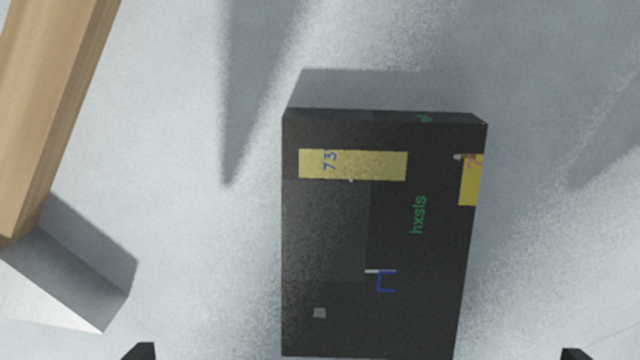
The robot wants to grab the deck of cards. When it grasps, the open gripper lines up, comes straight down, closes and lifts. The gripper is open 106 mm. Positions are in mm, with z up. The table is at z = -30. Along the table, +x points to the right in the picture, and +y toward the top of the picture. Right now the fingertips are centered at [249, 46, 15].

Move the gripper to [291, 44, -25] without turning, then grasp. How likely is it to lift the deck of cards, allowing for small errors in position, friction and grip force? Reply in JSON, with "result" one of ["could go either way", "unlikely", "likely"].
{"result": "unlikely"}

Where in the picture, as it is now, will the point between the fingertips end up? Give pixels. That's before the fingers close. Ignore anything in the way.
[470, 280]

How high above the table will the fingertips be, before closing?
5 mm
